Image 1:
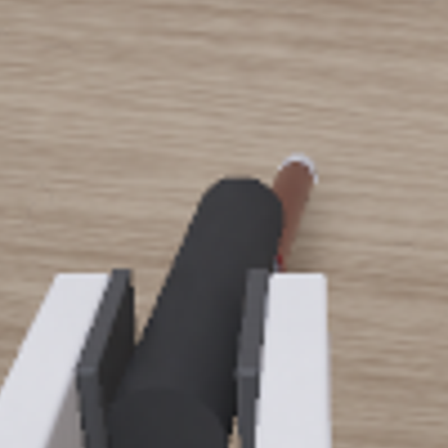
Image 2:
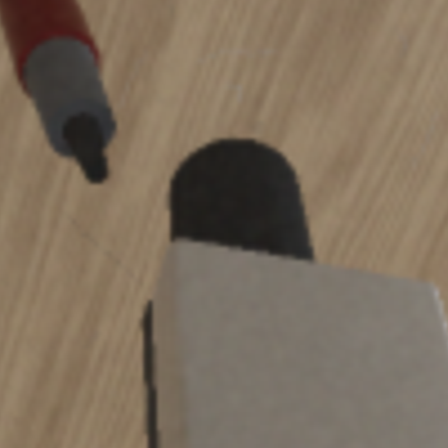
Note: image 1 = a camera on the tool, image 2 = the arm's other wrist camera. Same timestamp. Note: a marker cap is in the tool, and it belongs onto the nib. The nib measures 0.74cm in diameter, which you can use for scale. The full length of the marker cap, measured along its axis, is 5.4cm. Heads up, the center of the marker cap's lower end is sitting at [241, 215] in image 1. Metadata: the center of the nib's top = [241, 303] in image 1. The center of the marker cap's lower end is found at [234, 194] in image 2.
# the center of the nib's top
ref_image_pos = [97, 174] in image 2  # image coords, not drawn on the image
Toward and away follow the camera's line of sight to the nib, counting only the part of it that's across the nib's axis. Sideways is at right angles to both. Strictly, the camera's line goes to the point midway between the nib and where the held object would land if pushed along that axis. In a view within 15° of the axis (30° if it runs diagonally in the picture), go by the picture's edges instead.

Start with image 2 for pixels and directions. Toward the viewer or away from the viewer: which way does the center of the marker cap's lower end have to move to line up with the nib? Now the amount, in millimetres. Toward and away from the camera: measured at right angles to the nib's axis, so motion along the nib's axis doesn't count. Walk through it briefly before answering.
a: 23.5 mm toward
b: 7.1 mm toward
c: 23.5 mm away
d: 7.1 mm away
Image 2: leading end at [234, 194], nib at [97, 174]
Image 1: leading end at [241, 215], nib at [241, 303]
Let g be the gap along the axis, d the offset away from image 2's camera, and s the offset to the right in image 2
s ≈ 10.7 mm
In image 2 it looks 6.0 mm out along the axis: 0.56 g + 0.83 d - 0.05 s = 6.0
In image 1 it looks -11.0 mm out along the axis: 0.3 g - 0.79 d - 0.54 s = -11.0
Solving: g = 1.2 mm, d = 7.1 mm
So: b
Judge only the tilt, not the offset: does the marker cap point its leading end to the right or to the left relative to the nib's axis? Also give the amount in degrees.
Right, 9°
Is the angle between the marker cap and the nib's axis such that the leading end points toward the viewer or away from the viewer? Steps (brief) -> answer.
If it were straight, the marker cap would be seen about 37° from end-on
It's seen about 30° from end-on
Its rear end leans 37 - 30 = 7° toward the viewer, so its leading end points away from the viewer
So: Away
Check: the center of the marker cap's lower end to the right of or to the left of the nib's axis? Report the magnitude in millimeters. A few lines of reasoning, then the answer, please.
Leading end at [234, 194], nib at [97, 174]
Gap along the axis ≈ 1.3 mm
Pushed straight on, it lands at [230, 186]
Its miss has a component of 117.3 px to the right
Scale that way ≈ 10.95 px/mm
Offset = 117.3 / 10.95 = 10.7 mm
So: Right, 10.7 mm
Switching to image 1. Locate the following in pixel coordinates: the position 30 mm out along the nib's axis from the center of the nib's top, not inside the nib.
[211, 373]
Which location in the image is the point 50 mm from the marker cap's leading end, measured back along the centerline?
[172, 417]
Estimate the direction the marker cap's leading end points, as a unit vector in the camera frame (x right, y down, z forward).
[0.08, -0.40, 0.91]
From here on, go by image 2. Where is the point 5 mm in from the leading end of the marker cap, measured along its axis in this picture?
[237, 222]
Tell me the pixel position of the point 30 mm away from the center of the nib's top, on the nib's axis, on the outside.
[174, 384]
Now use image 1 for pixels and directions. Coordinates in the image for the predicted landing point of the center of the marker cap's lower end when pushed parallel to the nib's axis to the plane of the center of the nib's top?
[242, 214]
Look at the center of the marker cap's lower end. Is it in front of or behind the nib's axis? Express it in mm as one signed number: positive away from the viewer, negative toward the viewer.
-11.6
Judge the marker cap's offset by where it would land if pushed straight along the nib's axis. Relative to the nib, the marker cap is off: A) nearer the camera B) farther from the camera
A
